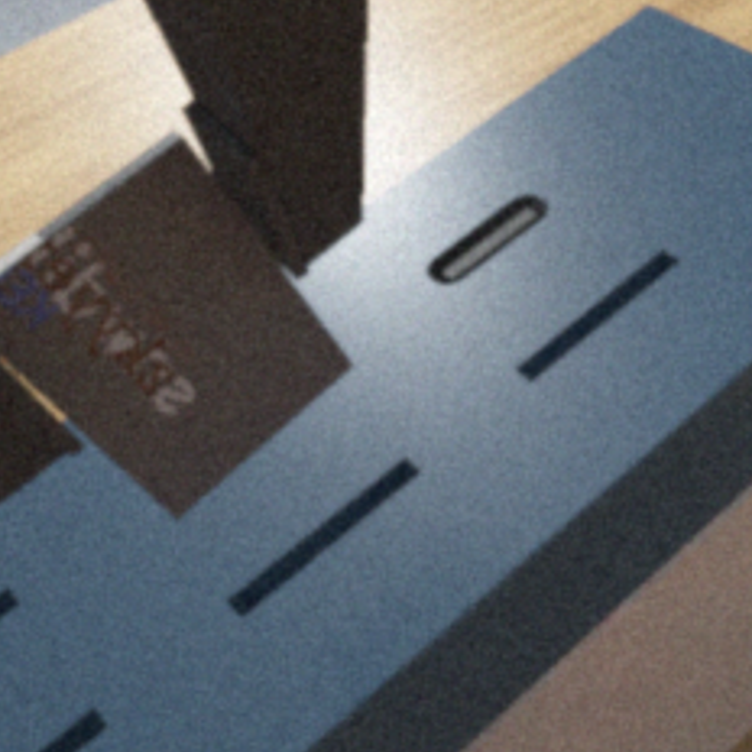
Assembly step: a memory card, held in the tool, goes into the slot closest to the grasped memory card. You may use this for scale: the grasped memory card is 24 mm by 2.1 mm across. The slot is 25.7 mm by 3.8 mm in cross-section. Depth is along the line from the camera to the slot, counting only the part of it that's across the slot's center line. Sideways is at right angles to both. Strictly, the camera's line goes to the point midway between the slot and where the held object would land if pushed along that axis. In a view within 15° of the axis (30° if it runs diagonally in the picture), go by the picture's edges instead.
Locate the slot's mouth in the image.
(326, 535)

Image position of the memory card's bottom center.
(264, 437)

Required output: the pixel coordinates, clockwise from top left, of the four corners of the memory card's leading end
(168, 512), (344, 358), (355, 366), (178, 521)

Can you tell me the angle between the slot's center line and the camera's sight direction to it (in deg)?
45°

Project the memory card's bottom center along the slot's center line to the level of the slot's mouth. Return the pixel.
(334, 524)

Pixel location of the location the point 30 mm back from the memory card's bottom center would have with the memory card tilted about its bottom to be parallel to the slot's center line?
(93, 225)

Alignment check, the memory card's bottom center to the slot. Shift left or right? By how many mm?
left, 1.4 mm

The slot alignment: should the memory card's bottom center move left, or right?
left
